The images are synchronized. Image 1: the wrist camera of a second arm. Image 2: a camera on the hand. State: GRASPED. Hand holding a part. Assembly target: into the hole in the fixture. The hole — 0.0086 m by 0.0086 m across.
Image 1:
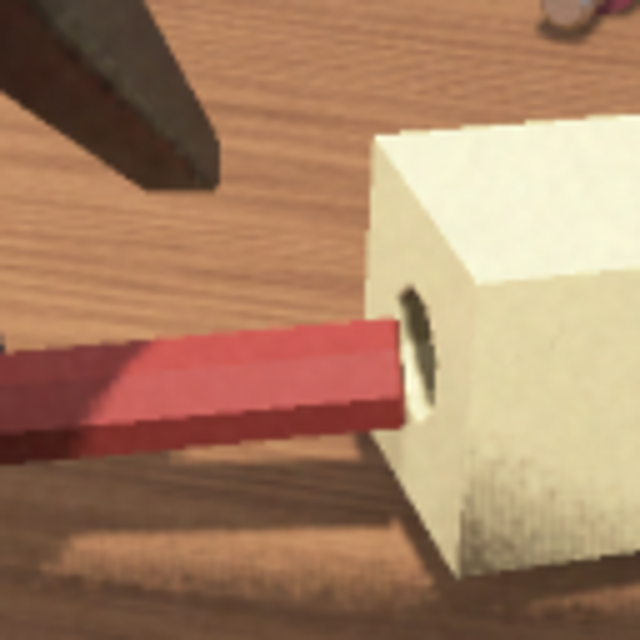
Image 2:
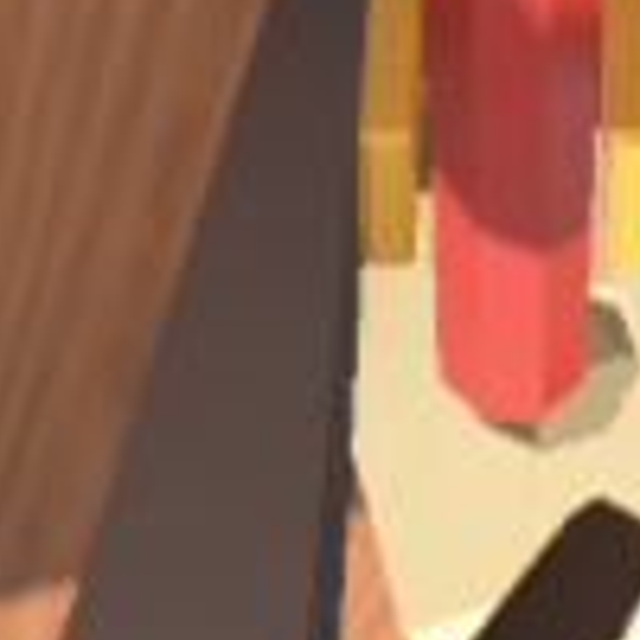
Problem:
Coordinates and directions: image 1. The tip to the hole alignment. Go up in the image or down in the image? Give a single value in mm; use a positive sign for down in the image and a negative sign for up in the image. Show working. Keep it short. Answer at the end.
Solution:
Tip at [402, 372], hole at [414, 352]
Gap along the axis ≈ 1.3 mm
Pushed straight in, it lands at [421, 370]
Its miss has a component of 18.4 px down in the image
Scale that way ≈ 14.75 px/mm
Offset = 18.4 / 14.75 = 1.2 mm
So: -1.2
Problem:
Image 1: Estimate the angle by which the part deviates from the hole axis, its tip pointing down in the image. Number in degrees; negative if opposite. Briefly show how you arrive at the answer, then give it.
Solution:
Tip at [402, 372]
20 mm back along its center line: [101, 399]
If it were straight, that would be at [104, 406]
The difference has a component of 7.1 px up in the image
At about 15.23 px/mm, that's 7.1 / 15.23 = 0.5 mm
Its tail end leans asin(0.5 / 20) = 1° that way, so its tip points down in the image
So: 1
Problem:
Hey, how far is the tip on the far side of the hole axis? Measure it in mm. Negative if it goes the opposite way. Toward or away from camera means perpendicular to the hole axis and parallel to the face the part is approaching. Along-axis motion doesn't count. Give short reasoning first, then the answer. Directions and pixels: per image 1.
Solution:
Image 1: tip at [402, 372], hole at [414, 352]
Image 2: tip at [512, 354], hole at [549, 360]
Let g be the gap along the axis, d the offset away from image 1's camera, and s the offset downward in image 1
s ≈ 1.2 mm
In image 1 it looks 0.9 mm out along the axis: 0.96 g + 0.29 d = 0.9
In image 2 it looks -1.3 mm across the axis (right is positive): 0.99 d - 0.14 s = -1.3
Solving: g = 1.3 mm, d = -1.1 mm
So: -1.1
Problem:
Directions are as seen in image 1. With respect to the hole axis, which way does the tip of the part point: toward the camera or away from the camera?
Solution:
toward
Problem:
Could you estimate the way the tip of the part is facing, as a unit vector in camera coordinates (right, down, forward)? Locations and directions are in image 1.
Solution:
[0.99, -0.09, 0.09]
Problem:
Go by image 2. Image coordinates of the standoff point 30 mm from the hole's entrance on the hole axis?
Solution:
[385, 171]
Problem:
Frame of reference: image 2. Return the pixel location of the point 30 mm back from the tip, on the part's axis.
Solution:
[512, 15]
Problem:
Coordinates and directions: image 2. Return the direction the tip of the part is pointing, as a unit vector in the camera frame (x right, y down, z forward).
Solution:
[0.00, 0.56, 0.83]
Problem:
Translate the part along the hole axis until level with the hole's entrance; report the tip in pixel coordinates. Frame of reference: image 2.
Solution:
[518, 361]
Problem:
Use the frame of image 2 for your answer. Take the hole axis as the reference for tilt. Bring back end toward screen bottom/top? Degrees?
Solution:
Toward screen bottom, 13°
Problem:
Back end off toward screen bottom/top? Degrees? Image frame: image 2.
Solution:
Toward screen top, 13°
